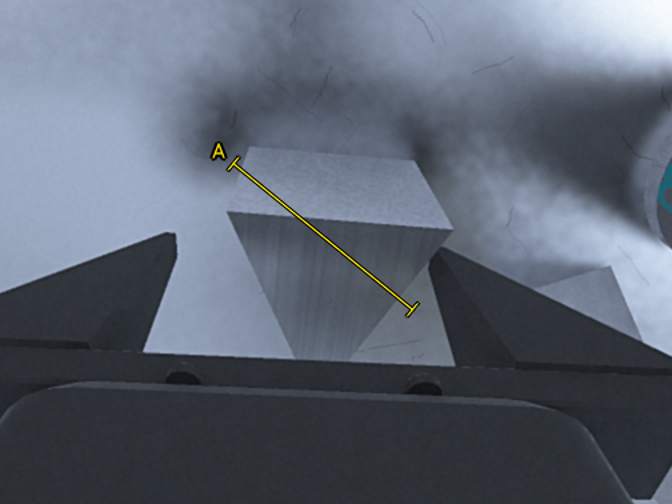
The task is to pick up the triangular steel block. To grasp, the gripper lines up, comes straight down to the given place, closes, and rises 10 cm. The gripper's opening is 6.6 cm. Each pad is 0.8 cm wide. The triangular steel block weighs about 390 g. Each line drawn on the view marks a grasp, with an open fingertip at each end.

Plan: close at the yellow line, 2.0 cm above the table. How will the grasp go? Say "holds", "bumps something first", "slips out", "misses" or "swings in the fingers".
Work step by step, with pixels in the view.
Open fingertips: [233, 163] and [412, 309]
Way in: clear.
The fingers overlap it by 1.6 cm from their tips.
Width at the pads: 4.7 cm
Once gripped, the pads press on it about 5° from head-on.
Weight: about 390 g
Center of mass: [328, 243], 0.8 cm horizontally from the middle of where it's gripped
The pads can hold that.
Answer: holds
